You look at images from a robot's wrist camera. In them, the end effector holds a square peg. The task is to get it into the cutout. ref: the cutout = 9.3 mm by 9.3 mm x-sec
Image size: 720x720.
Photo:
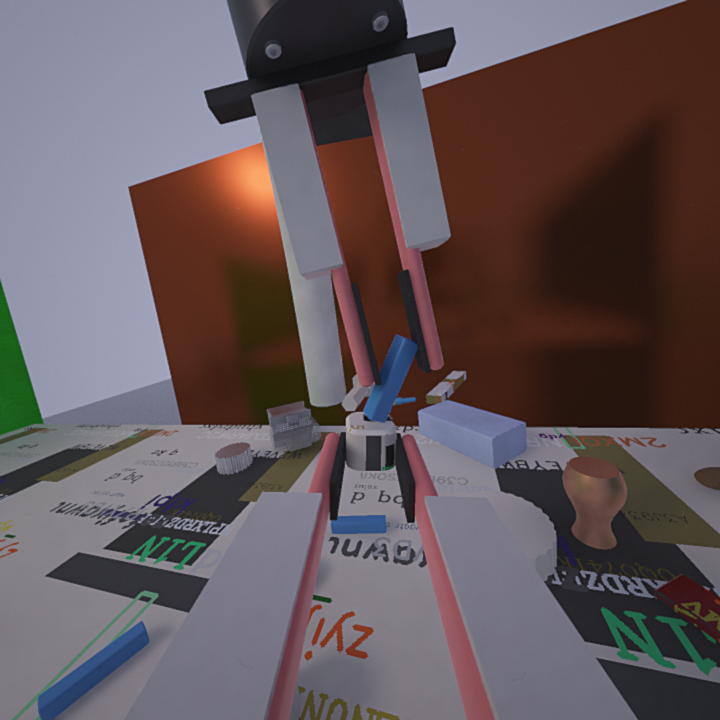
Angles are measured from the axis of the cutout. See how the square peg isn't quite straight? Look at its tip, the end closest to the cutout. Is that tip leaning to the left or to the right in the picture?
Left

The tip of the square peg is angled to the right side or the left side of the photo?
It is angled to the left side.

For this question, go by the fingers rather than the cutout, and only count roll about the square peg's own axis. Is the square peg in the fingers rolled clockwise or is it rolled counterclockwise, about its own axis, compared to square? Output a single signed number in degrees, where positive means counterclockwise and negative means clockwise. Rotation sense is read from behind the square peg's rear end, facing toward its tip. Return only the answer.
24

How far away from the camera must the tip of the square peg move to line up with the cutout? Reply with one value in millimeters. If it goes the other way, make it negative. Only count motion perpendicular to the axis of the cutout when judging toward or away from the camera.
5.0

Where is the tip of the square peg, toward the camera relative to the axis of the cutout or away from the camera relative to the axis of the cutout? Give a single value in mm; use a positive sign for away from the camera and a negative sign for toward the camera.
-5.0

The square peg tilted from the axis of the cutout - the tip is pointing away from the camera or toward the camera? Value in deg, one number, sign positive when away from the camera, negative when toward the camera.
-2

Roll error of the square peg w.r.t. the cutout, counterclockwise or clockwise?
Counterclockwise
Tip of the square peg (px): (373, 417)
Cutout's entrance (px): (373, 417)
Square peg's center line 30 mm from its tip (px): (402, 351)
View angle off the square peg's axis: 72 deg
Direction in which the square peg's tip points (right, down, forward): [-0.38, 0.92, 0.13]
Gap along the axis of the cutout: 1.8 mm
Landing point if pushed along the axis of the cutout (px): (373, 421)
